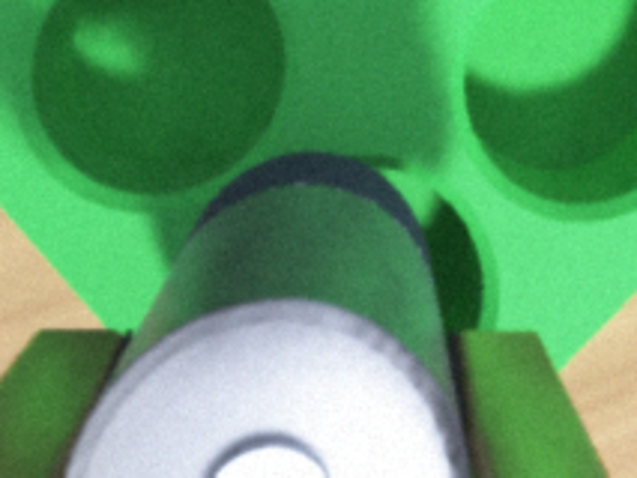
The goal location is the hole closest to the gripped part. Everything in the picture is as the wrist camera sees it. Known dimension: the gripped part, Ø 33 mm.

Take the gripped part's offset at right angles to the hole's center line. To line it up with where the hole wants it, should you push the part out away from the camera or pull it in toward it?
Push out
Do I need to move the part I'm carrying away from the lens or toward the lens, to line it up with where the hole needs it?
I need to move it away from the lens.
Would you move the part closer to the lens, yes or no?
No
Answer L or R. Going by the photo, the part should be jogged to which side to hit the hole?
R
